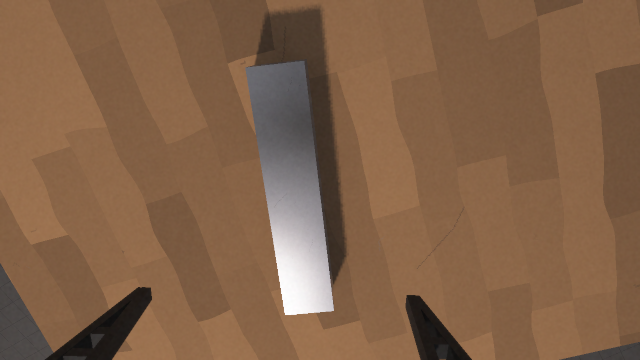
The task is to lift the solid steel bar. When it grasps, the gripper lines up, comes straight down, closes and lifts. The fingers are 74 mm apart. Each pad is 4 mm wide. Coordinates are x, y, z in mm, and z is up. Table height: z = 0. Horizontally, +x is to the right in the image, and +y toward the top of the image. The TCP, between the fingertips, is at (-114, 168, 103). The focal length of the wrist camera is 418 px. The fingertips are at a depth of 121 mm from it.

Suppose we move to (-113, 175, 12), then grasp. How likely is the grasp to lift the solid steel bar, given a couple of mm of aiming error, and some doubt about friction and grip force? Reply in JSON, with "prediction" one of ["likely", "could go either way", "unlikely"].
{"prediction": "likely"}
